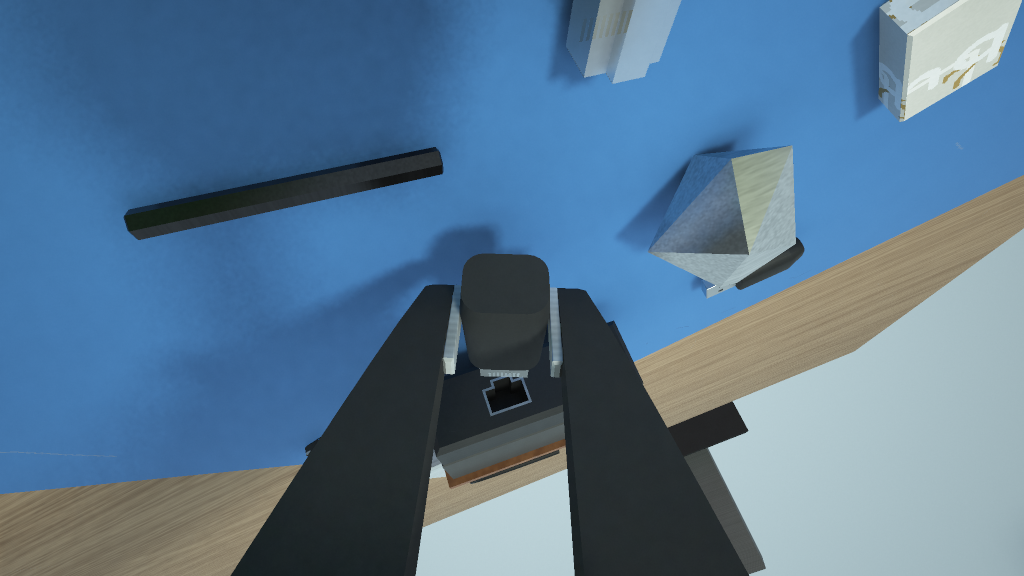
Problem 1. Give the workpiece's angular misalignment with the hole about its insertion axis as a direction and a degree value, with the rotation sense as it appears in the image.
clockwise 21 deg

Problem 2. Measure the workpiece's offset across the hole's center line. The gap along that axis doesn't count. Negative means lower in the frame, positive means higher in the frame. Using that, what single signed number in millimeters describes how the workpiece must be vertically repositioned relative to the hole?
+1 mm

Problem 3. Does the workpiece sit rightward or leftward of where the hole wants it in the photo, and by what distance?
Leftward, 1 mm
